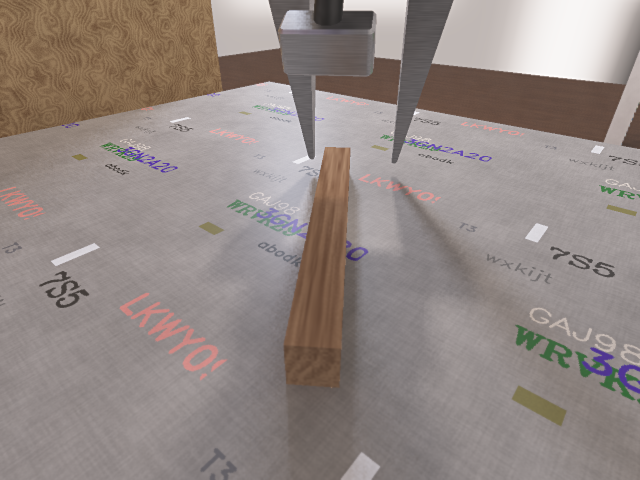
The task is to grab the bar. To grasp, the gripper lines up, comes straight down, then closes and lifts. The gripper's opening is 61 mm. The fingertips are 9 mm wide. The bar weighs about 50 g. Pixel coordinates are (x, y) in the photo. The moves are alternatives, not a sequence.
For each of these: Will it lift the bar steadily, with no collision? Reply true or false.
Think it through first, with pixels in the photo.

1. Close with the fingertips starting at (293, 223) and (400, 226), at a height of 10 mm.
Way in: clear.
The fingers overlap it by 10 mm from their tips.
Width at the pads: 19 mm
Once gripped, the pads press on it head-on.
Weight: about 50 g
Center of mass: (329, 224), 0 mm horizontally from the middle of where it's gripped
The pads can hold that.
Answer: true

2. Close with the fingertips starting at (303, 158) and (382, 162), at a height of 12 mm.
Way in: clear.
The fingers overlap it by 9 mm from their tips.
Width at the pads: 19 mm
Once gripped, the pads press on it head-on.
Weight: about 50 g
Center of mass: (329, 224), 96 mm horizontally from the middle of where it's gripped
The pads can hold that.
Answer: true
